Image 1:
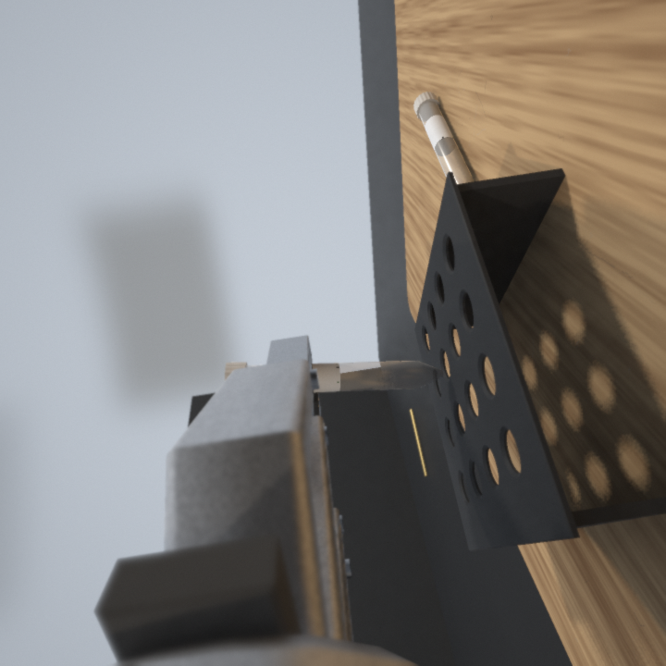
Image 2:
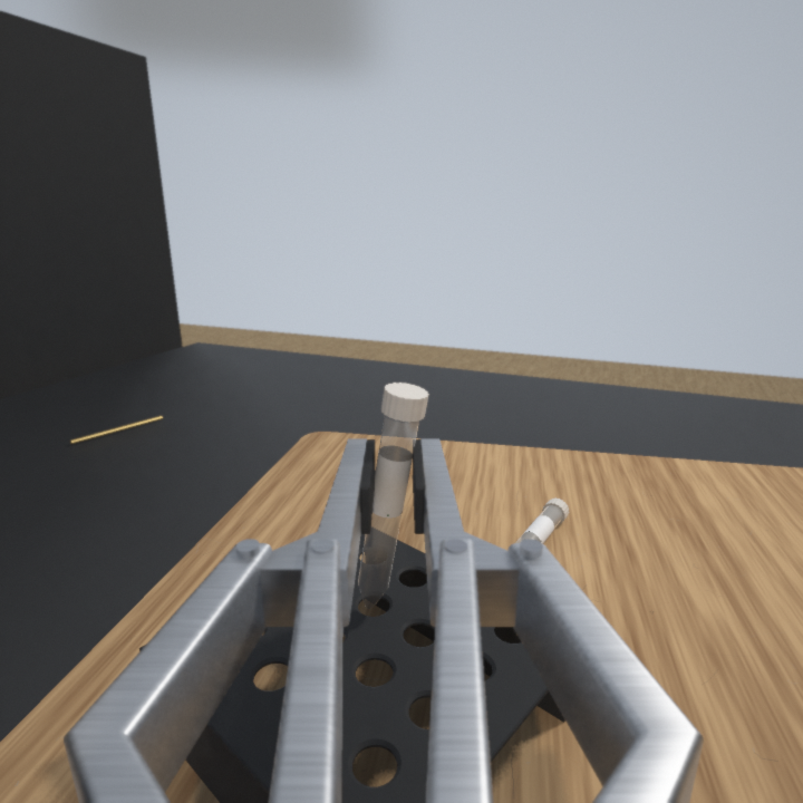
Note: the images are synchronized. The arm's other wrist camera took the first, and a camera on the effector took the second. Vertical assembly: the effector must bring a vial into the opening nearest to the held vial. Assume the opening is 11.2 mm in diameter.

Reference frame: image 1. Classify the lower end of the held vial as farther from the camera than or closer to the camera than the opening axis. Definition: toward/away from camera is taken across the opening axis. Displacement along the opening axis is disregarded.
Closer
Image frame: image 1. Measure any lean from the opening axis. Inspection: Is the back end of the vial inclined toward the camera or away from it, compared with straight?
The back end is inclined 7° toward the camera.
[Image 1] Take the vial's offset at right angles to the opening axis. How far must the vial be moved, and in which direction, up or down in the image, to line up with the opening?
3.1 mm up
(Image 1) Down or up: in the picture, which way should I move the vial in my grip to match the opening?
up
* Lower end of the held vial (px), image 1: [442, 373]
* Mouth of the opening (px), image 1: [444, 365]
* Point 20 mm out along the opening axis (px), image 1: [392, 373]
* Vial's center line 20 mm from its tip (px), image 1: [389, 375]
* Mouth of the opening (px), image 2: [373, 603]
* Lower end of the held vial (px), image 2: [369, 606]
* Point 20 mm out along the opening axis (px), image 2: [372, 554]
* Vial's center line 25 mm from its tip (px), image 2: [379, 545]
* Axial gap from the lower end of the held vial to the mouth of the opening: 2.2 mm
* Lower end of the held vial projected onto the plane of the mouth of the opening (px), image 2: [369, 611]
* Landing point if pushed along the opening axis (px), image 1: [447, 372]
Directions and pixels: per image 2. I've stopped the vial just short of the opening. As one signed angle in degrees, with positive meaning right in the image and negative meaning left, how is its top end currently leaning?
9°
